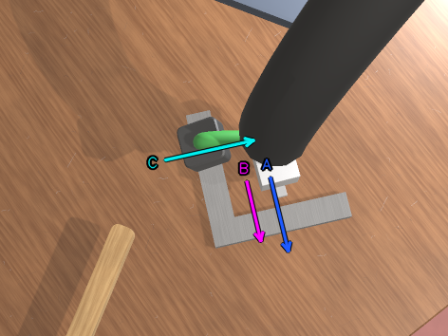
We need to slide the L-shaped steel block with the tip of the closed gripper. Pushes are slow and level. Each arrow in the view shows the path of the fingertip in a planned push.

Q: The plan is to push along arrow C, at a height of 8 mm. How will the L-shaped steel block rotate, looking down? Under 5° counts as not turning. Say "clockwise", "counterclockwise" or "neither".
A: clockwise
